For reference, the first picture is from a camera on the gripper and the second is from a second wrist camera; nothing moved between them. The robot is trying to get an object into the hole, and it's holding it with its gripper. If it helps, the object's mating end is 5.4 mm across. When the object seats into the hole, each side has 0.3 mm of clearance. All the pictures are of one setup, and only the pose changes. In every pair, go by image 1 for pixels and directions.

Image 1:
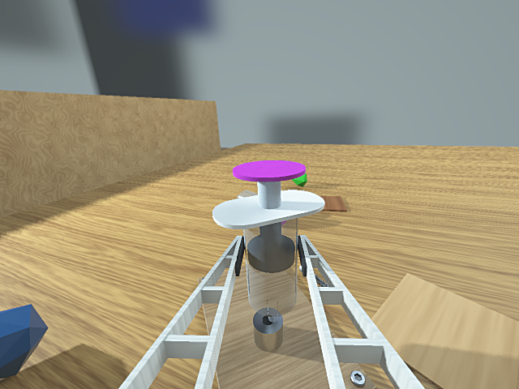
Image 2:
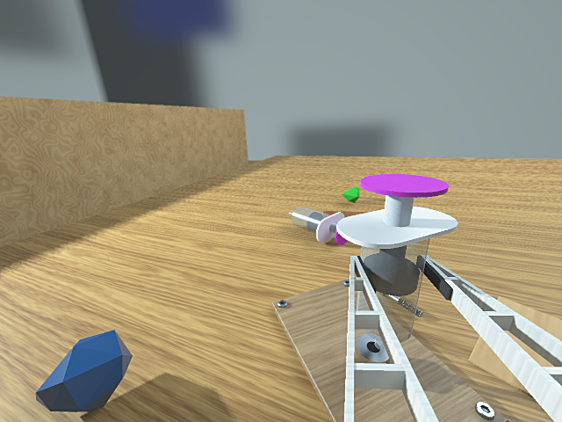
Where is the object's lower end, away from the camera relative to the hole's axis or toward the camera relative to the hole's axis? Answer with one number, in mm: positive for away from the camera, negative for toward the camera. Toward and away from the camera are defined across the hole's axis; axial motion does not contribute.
-0.5
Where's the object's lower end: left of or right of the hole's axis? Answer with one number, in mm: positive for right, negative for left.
+2.5
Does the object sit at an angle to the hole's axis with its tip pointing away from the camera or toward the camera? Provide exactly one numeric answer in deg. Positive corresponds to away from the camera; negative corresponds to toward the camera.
0
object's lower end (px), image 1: [273, 318]
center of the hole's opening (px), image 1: [267, 319]

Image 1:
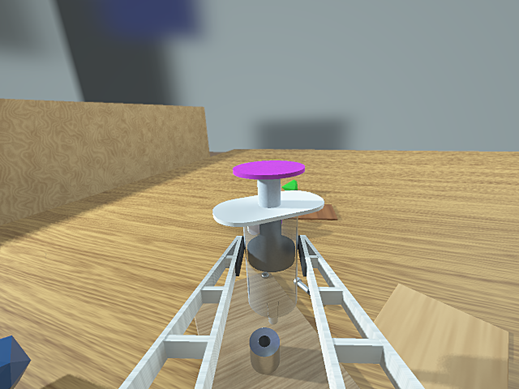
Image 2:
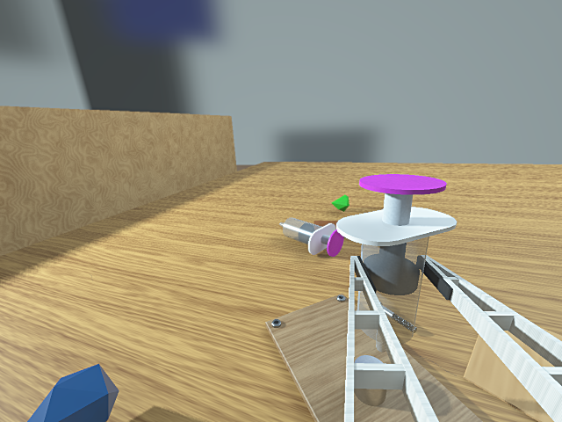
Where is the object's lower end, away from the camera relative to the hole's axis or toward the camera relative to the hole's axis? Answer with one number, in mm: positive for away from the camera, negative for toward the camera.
+2.7
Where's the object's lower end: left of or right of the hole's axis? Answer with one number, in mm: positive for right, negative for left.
+4.6
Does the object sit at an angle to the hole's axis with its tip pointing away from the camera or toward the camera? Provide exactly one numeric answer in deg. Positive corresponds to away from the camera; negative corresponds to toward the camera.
-1
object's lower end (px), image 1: [273, 320]
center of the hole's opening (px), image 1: [264, 341]

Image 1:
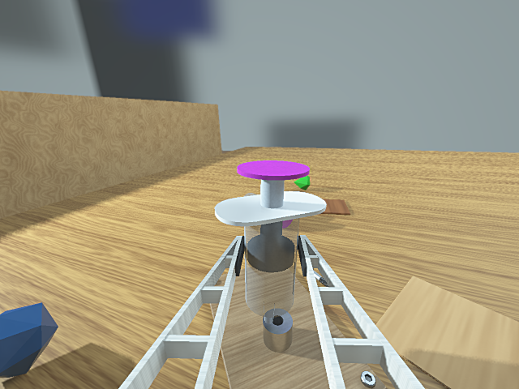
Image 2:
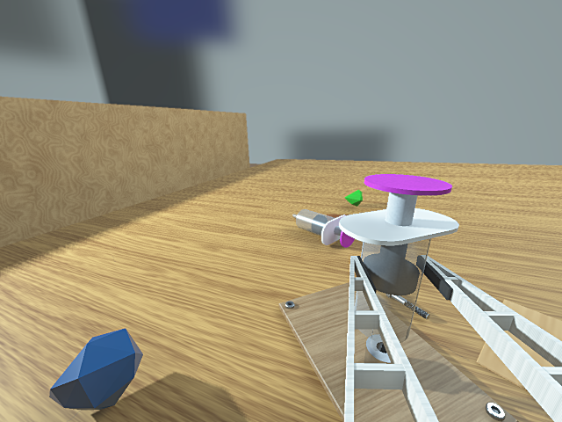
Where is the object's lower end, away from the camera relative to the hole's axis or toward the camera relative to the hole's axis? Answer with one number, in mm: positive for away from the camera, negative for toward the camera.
-2.2
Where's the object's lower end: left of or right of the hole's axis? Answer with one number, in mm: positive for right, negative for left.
-4.3
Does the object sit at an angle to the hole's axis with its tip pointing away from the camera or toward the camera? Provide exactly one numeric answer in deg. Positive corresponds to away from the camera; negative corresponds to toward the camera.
0
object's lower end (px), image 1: [268, 319]
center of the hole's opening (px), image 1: [277, 320]

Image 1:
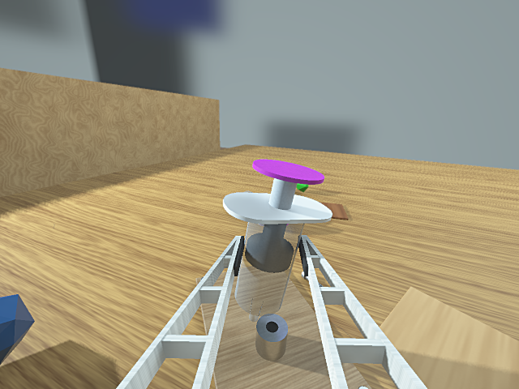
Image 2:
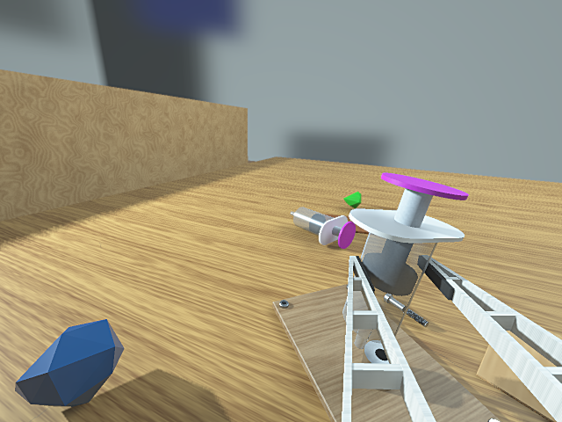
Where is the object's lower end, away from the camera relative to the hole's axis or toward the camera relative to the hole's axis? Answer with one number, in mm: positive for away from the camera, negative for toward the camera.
+3.6
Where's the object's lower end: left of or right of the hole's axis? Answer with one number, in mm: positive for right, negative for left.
-9.2
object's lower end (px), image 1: [253, 318]
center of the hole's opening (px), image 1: [272, 326]

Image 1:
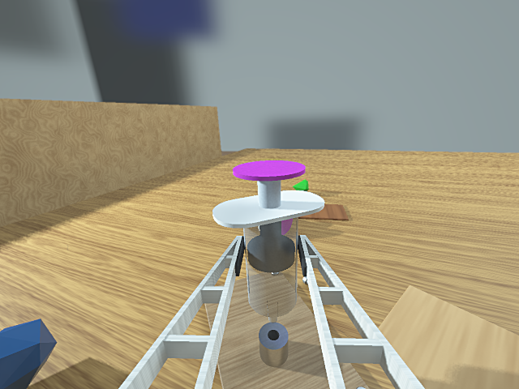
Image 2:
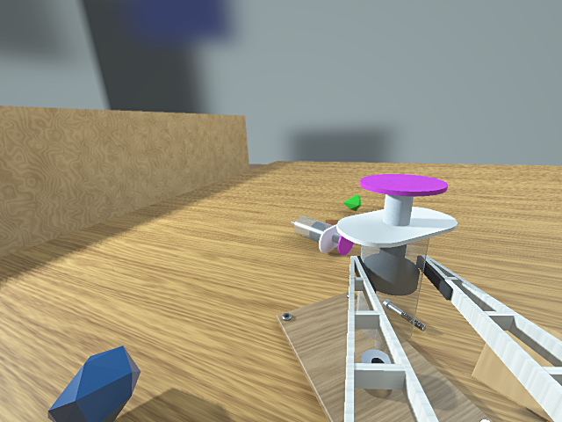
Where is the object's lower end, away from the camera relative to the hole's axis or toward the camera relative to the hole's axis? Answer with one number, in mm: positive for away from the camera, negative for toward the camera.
0.0
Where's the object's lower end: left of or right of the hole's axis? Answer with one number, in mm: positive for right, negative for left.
0.0
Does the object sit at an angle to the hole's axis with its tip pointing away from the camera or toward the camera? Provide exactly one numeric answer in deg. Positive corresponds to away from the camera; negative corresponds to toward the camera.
0
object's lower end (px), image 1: [273, 319]
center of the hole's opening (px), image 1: [273, 334]
